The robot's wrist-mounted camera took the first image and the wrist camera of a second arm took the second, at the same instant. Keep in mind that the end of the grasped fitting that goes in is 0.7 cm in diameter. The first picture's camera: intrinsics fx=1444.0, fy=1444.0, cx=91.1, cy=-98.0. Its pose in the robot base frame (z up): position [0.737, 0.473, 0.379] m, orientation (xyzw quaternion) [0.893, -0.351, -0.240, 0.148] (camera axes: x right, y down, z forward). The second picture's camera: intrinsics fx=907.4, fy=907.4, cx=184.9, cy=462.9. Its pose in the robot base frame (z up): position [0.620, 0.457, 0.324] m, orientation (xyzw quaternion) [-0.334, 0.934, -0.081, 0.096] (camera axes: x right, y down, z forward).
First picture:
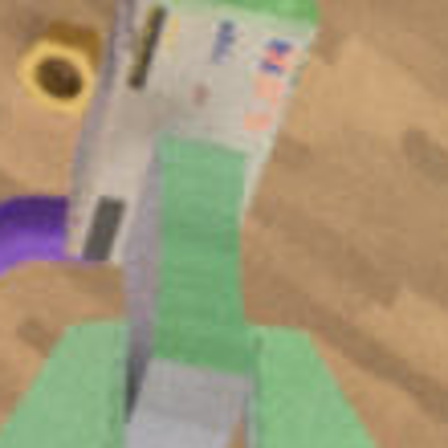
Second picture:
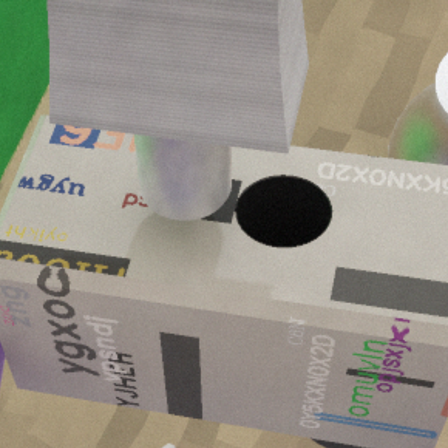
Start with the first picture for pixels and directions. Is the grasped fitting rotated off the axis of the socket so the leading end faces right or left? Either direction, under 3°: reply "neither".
neither
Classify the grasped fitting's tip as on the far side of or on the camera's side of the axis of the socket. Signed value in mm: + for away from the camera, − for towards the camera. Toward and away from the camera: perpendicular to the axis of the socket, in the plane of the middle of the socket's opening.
-7.7
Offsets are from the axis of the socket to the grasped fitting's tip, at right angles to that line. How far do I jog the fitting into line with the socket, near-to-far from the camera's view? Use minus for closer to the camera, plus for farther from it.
+7.7 mm
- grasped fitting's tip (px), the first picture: (183, 143)
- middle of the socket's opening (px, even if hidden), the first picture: (182, 178)
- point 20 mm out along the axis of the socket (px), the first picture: (180, 323)
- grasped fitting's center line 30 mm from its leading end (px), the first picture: (180, 379)
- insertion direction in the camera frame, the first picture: [0.06, -0.54, 0.84]
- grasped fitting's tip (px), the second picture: (185, 187)
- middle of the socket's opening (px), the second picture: (283, 210)
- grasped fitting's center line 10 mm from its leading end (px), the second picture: (180, 78)
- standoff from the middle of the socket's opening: 2.8 mm
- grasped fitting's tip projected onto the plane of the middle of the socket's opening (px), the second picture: (187, 214)
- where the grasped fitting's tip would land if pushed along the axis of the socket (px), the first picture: (183, 124)
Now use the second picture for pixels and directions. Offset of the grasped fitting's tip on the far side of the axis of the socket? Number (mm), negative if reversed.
-0.4
